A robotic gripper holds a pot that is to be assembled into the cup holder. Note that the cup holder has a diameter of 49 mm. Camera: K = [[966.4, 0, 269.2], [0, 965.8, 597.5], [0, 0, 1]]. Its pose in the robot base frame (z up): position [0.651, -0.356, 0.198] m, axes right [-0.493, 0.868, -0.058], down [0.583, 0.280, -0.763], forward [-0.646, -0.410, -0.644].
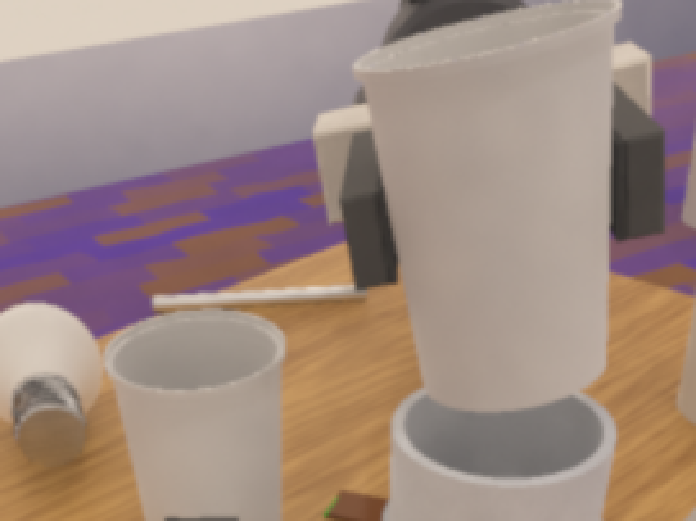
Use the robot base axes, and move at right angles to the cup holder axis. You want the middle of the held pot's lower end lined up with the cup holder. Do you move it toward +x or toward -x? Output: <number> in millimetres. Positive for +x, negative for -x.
5

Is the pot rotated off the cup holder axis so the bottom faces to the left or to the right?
right

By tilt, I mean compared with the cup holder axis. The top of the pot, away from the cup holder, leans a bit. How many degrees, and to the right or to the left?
11° to the left

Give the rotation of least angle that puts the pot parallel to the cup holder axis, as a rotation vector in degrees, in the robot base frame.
[-11, 0, 0]

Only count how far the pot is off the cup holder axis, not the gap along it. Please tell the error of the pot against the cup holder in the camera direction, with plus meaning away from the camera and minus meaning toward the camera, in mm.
+5 mm

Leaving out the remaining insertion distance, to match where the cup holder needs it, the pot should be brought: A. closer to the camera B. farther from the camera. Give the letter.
A

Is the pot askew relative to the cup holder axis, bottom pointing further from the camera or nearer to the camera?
nearer

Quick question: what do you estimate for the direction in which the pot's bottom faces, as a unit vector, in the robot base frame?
[-0.01, 0.19, -0.98]

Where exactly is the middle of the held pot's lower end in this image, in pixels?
(512, 370)

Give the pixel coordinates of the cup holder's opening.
(502, 425)

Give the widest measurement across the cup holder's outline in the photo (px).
200 px

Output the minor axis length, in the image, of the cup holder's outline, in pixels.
100 px

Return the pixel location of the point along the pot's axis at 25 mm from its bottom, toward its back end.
(503, 270)

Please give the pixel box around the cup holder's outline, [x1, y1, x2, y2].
[404, 379, 603, 478]

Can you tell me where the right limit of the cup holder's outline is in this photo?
(603, 432)

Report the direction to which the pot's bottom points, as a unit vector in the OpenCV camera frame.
[0.22, 0.80, 0.56]

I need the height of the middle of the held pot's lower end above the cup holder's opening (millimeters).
13 mm

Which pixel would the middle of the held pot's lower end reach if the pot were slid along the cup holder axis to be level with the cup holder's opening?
(507, 416)

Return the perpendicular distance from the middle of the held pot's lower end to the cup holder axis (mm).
5 mm
